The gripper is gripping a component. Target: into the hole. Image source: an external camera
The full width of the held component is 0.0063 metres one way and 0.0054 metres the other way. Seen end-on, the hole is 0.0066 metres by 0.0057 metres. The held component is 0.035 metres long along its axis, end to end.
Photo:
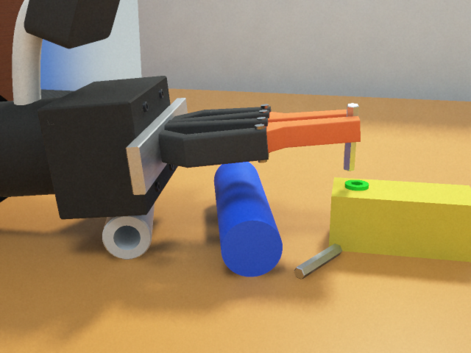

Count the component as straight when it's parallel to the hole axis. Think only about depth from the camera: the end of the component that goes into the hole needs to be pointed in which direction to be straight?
Toward the camera

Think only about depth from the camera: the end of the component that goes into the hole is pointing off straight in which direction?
Away from the camera

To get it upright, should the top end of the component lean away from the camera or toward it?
away

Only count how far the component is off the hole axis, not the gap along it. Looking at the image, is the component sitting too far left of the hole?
Yes

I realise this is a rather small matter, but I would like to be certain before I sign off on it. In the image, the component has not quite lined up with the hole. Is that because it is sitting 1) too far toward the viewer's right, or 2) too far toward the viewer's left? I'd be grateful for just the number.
2

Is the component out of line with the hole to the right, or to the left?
left
